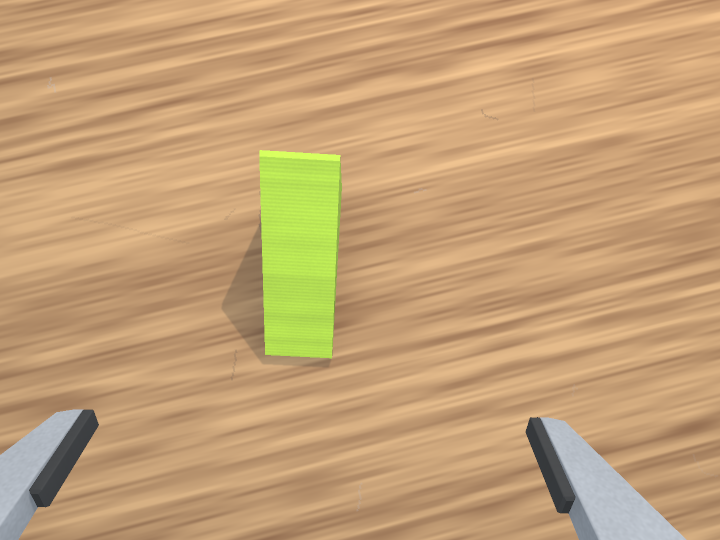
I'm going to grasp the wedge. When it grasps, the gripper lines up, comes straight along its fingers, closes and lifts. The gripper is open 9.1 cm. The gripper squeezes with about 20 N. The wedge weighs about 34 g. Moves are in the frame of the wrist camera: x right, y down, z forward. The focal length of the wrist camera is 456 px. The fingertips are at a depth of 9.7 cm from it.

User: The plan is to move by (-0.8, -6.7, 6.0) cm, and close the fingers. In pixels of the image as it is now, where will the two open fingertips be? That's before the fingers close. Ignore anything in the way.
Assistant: (176, 164) and (441, 172)

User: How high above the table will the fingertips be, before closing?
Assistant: 2.7 cm

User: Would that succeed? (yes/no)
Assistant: yes

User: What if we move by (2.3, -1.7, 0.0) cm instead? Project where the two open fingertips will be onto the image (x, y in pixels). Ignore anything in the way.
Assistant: (206, 334) and (633, 343)

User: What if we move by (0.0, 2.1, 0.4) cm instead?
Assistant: (109, 505) and (519, 510)

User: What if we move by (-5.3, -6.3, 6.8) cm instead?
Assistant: (59, 178) and (313, 186)

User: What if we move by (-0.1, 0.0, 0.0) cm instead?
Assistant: (93, 416) and (522, 423)
